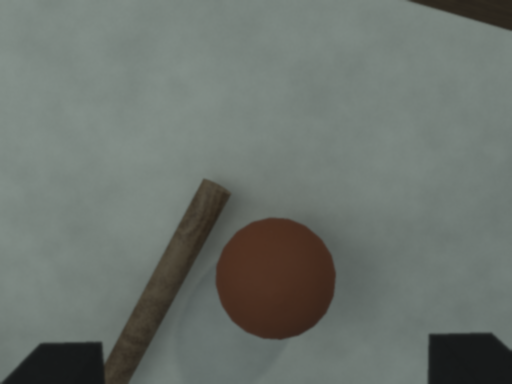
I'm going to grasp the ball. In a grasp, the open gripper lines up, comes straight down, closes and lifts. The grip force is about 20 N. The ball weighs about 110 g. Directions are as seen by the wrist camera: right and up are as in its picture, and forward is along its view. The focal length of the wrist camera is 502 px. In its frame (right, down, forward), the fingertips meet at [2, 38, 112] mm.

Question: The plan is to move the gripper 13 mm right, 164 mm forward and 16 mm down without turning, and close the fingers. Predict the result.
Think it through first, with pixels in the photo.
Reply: Open fingertips: [218, 292] and [349, 289]
Their height above the table: 58 mm
Way in: clear.
The fingers overlap it by 13 mm from their tips.
They meet a corner or a slope.
That's too steep for friction to hold.
Answer: It slips out of the fingers as they lift.

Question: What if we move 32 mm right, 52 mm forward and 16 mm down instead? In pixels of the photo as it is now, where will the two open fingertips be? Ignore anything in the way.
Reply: [248, 360] and [468, 355]

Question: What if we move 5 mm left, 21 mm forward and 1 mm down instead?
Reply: [108, 343] and [380, 337]
